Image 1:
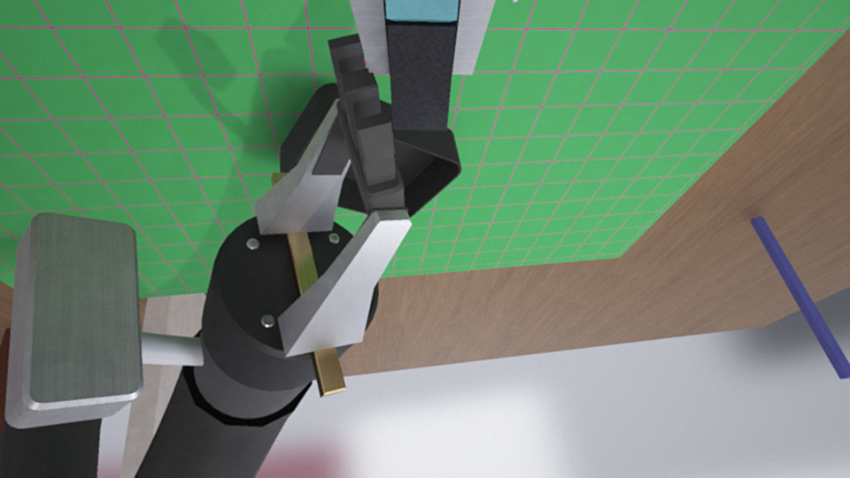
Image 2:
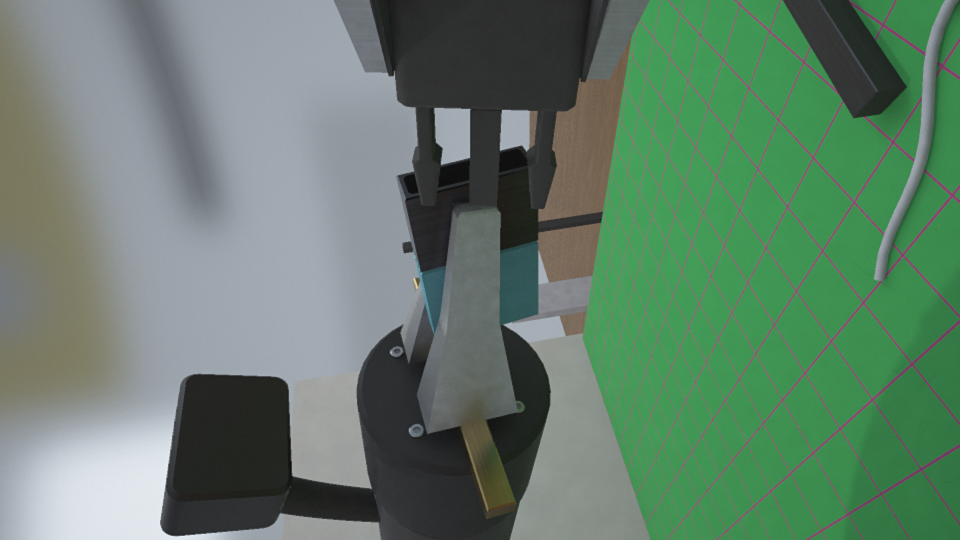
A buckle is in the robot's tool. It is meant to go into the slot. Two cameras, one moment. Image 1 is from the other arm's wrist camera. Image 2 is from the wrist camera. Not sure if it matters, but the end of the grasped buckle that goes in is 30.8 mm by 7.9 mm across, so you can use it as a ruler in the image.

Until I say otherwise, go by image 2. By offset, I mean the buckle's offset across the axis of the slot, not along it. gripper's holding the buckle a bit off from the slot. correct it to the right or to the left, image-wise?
to the left
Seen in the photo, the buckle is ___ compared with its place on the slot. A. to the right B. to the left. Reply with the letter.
A
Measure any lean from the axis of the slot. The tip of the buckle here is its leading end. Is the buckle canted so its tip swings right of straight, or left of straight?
Left
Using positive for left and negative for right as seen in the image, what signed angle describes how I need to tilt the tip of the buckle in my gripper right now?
-6°
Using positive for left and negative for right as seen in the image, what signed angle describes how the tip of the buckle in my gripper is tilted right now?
6°
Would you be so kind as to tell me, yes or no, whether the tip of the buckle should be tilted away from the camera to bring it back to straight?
Yes
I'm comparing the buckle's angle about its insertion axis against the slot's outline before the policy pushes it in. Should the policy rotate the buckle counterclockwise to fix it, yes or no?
Yes.
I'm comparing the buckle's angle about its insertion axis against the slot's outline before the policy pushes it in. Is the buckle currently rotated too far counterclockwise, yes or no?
No.
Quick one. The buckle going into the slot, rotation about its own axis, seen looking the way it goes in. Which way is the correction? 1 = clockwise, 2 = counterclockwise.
2
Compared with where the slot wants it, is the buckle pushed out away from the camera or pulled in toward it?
Pulled in
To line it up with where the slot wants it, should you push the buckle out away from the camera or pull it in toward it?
Push out
